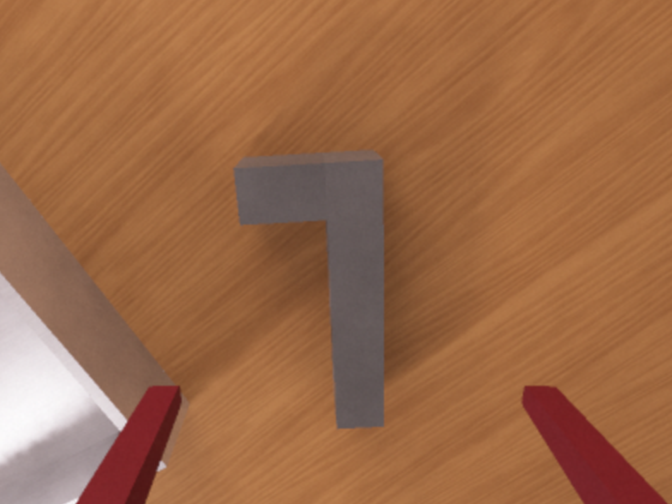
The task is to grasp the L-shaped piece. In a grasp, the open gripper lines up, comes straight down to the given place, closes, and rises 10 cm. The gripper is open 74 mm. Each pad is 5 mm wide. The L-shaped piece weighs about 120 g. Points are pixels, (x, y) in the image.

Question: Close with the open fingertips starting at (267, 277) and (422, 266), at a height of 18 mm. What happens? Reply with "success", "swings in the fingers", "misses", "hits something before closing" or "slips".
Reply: success
